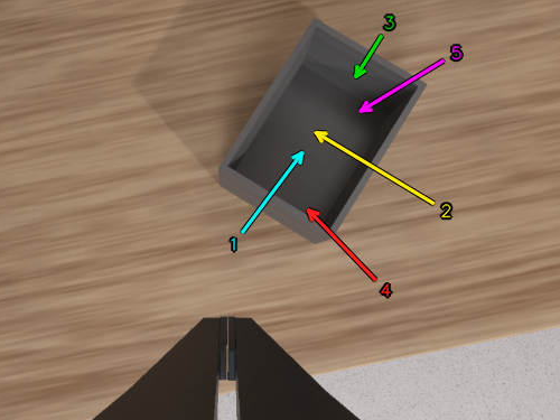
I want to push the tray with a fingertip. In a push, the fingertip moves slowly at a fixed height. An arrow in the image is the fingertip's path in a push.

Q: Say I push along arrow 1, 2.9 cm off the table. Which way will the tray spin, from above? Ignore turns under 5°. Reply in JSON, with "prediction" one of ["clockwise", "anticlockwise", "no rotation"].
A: {"prediction": "no rotation"}
